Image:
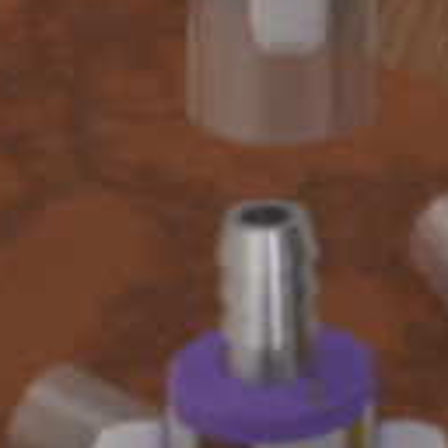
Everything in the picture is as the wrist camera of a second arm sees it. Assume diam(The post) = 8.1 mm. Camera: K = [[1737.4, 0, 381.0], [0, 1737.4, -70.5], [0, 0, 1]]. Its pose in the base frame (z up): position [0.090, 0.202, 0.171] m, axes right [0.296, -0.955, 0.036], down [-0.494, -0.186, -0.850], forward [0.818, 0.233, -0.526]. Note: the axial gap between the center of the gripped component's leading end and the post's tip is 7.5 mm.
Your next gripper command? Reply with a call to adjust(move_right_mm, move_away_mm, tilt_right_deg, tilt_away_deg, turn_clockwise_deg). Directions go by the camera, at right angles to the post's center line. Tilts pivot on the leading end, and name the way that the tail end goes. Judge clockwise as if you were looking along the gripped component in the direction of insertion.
adjust(-1.4, -0.7, -2, -2, 0)
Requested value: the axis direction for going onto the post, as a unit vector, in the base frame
[-0.29, -0.14, -0.95]
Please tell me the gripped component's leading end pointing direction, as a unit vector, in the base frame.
[-0.34, -0.11, -0.93]
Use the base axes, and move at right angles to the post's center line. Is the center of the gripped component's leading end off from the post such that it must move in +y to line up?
yes
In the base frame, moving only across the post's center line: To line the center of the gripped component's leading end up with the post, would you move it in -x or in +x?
-x
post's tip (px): [265, 215]
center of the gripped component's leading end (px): [280, 118]
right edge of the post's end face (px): [306, 213]
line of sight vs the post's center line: 68 degrees
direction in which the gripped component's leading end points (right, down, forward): [-0.02, 0.98, 0.19]
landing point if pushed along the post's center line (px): [283, 211]
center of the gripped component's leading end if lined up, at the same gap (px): [262, 121]
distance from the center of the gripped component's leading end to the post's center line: 2 mm
